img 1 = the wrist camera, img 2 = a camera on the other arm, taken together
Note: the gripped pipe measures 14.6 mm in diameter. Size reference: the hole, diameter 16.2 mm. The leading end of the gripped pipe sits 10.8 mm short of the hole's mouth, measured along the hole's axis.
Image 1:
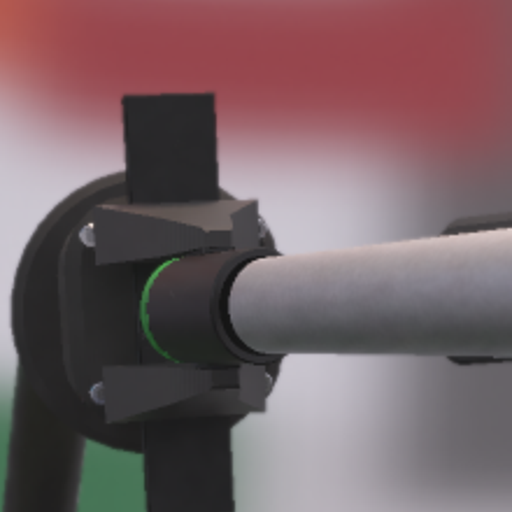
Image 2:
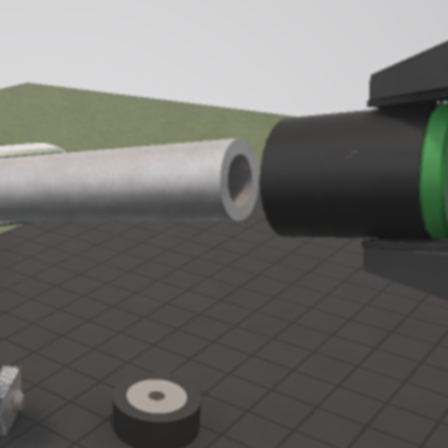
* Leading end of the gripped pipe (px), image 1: (269, 305)
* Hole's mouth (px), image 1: (261, 306)
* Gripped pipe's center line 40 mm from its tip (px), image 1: (445, 296)
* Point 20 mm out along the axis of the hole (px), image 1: (333, 301)
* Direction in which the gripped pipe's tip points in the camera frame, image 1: [-0.48, -0.11, 0.87]
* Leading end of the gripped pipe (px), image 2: (240, 179)
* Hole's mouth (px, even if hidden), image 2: (285, 178)
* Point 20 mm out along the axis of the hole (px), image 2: (179, 182)
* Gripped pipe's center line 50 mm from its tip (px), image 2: (35, 188)
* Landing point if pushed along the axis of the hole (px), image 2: (298, 177)
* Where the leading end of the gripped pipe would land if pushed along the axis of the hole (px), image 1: (233, 307)

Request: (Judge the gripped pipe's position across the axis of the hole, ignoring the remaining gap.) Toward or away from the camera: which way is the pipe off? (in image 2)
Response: Away from the camera

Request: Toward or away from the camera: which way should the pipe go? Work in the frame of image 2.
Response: Toward the camera
